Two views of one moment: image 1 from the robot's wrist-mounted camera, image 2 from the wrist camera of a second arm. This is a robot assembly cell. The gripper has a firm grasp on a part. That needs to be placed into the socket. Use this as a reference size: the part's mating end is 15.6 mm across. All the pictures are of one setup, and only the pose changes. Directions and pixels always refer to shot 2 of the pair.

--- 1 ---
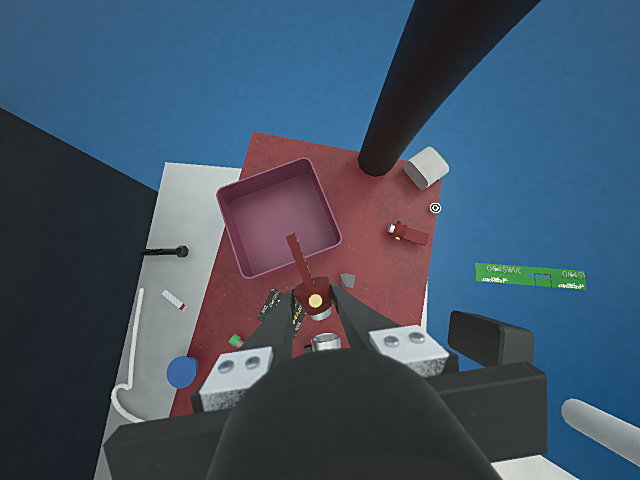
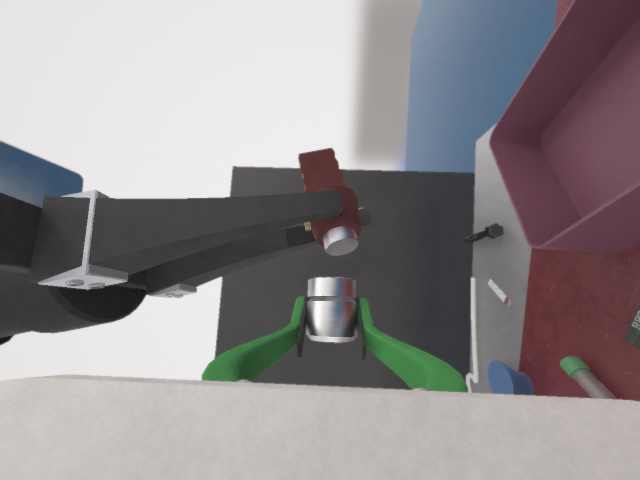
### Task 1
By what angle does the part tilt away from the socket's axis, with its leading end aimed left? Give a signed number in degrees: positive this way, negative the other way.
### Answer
-14
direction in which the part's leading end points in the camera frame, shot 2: [0.19, 0.83, -0.52]
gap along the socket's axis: 15 mm

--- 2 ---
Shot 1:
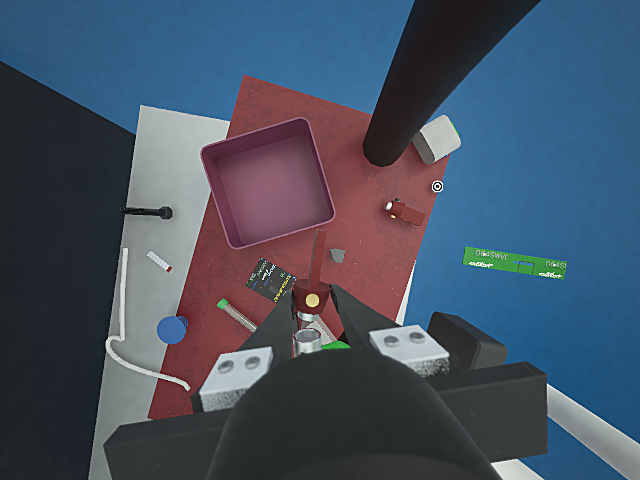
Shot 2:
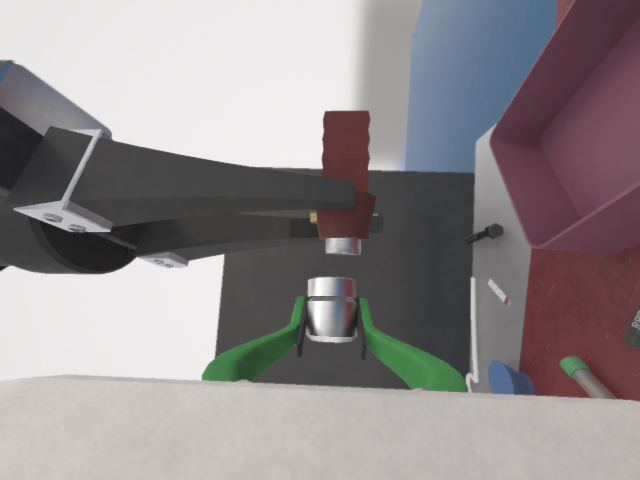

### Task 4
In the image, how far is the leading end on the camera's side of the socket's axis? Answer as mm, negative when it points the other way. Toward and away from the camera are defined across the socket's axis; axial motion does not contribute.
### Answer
2

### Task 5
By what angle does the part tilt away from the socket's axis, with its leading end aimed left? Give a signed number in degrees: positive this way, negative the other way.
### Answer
1
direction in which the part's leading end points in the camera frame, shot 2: [-0.03, 0.99, -0.10]
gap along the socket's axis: 12 mm

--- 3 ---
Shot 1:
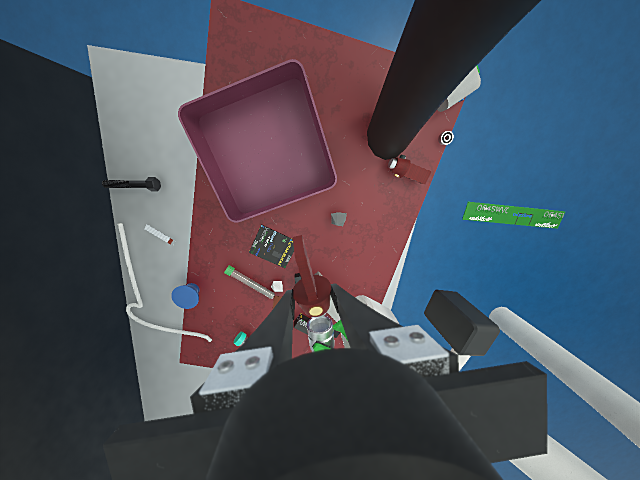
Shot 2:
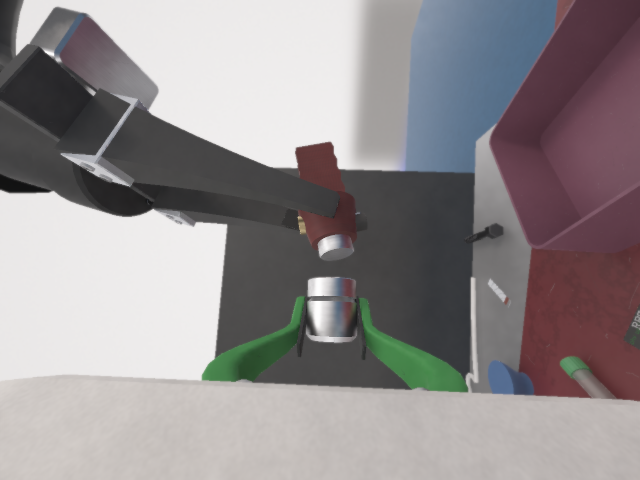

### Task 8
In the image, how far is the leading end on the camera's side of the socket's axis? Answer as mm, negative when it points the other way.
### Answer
0

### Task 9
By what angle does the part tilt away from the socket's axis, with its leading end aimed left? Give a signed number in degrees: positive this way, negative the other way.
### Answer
-12
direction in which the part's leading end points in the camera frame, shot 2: [0.17, 0.89, -0.41]
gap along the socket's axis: 12 mm

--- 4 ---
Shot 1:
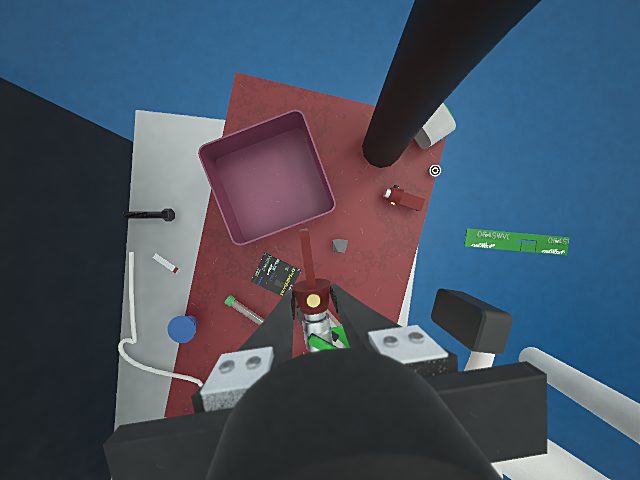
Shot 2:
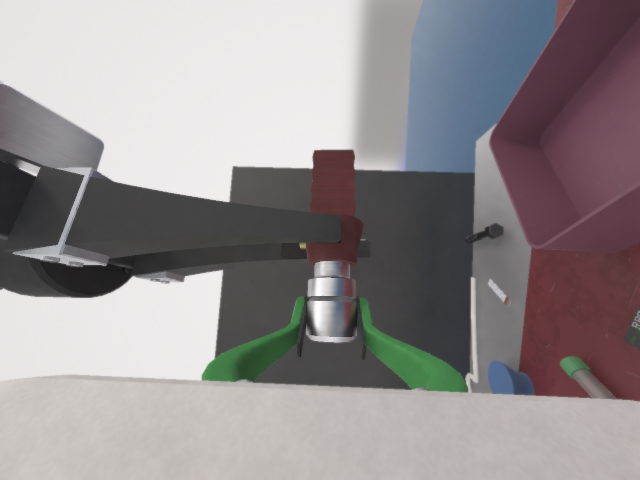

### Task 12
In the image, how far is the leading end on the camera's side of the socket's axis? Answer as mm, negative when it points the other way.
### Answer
0

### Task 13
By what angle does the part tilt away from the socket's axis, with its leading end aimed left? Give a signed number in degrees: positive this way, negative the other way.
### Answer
0
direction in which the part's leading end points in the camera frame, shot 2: [-0.03, 0.95, -0.31]
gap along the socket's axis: 1 mm

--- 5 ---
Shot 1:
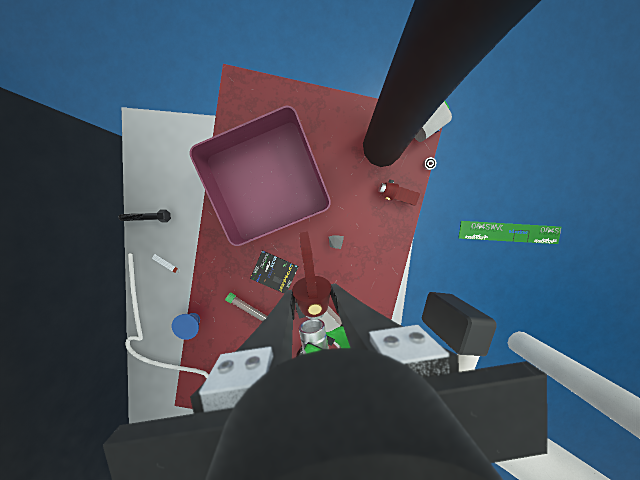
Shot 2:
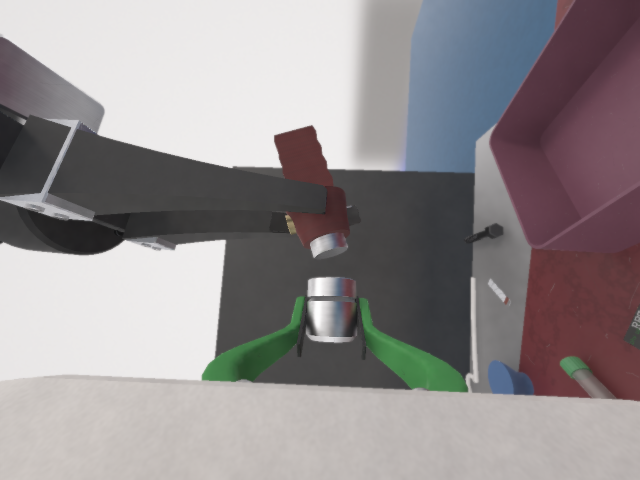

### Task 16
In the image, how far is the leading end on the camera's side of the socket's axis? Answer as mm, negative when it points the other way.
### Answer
5

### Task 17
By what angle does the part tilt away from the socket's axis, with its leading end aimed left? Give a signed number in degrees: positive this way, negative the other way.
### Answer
-18
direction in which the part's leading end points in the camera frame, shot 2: [0.28, 0.92, -0.29]
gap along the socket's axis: 11 mm

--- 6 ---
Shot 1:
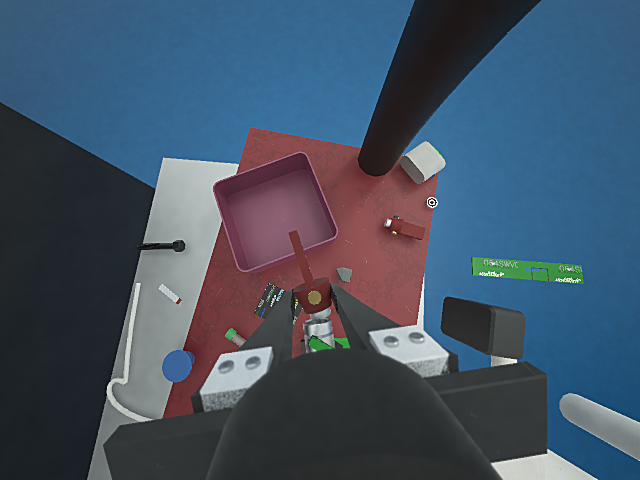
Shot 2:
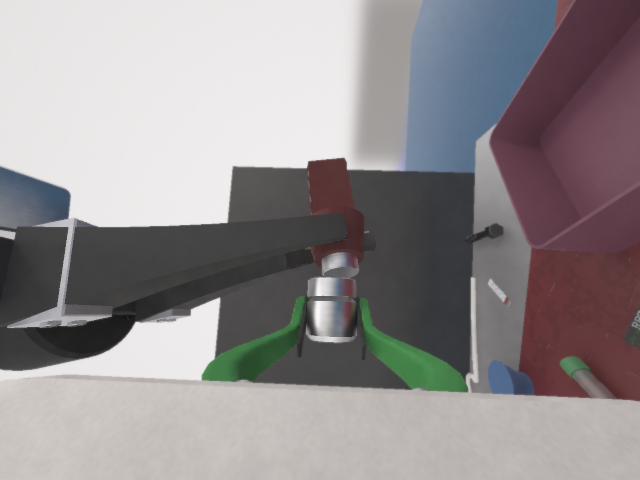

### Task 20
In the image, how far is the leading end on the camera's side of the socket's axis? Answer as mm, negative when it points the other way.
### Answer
4

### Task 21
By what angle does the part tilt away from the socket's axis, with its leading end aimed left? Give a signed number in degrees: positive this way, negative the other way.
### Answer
-7
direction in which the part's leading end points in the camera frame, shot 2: [0.08, 0.87, -0.48]
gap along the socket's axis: 2 mm
